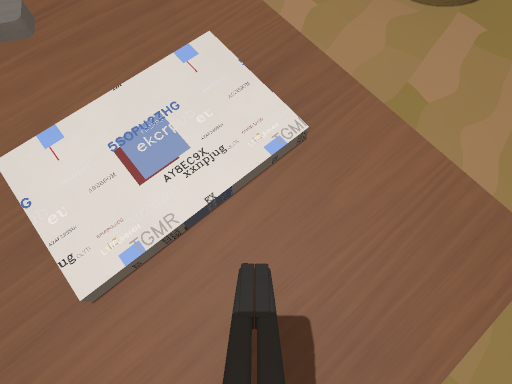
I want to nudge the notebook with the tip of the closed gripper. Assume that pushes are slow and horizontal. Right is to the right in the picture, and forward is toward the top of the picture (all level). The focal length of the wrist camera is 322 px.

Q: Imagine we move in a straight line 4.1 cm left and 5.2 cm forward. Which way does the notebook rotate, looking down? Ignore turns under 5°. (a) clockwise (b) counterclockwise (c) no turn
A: c
